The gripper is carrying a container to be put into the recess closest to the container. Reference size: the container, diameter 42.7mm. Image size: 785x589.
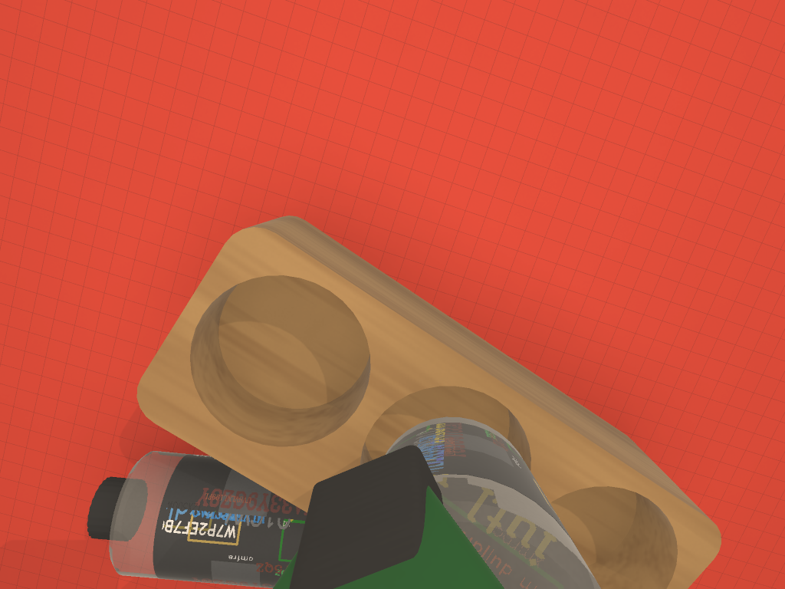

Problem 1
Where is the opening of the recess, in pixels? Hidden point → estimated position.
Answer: (445, 466)
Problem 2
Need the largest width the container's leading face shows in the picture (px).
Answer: 149
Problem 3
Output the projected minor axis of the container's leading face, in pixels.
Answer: 141
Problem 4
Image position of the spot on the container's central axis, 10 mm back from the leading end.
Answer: (453, 507)
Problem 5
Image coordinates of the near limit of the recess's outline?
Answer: (427, 388)
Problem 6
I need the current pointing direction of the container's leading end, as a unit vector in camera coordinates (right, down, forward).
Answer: [0.11, 0.09, 0.99]
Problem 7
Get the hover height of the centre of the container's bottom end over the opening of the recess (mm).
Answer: 15
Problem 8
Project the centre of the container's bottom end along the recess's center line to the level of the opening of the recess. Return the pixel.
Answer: (446, 466)
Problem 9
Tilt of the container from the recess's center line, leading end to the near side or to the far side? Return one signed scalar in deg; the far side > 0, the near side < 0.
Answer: +18
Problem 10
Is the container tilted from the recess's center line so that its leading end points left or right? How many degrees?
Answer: 4° right
